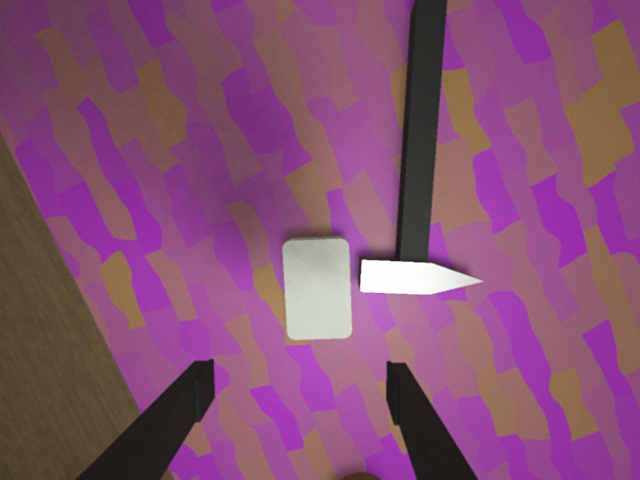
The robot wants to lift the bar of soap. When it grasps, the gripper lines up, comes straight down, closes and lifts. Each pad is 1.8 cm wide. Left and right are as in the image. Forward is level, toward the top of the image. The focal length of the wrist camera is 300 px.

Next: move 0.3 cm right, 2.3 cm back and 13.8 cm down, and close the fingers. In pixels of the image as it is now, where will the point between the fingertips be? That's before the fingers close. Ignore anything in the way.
(317, 317)

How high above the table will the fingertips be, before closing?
1.2 cm

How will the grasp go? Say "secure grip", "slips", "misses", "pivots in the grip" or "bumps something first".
secure grip

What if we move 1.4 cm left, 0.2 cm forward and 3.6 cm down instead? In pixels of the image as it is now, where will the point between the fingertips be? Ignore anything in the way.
(280, 339)

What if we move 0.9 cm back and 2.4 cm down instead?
(304, 370)

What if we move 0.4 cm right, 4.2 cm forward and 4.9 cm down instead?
(313, 264)

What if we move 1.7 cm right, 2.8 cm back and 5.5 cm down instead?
(335, 372)
